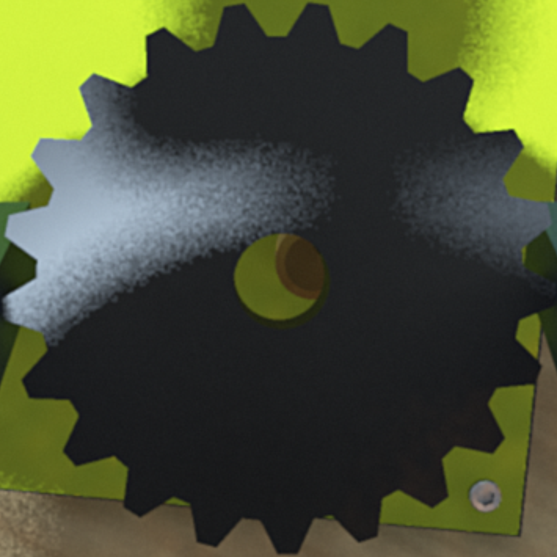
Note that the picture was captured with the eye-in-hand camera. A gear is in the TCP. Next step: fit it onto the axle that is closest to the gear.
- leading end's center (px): [279, 274]
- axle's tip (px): [312, 263]
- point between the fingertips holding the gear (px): [280, 236]
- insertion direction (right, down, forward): [0.00, -0.06, 1.00]
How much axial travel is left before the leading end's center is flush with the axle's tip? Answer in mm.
Unclear from nearly end-on: about 11 to 24 mm. A side view would settle it.
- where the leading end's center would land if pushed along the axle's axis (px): [279, 261]
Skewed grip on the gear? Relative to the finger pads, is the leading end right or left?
left
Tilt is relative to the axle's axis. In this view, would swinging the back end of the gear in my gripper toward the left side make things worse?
No
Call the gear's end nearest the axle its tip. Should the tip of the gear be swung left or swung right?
It should be swung right.
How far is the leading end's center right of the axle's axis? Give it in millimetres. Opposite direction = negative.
-3.8
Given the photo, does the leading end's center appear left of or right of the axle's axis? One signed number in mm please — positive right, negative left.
-3.8
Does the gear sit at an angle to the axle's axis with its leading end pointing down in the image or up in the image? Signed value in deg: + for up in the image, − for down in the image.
-1
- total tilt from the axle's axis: 2 degrees
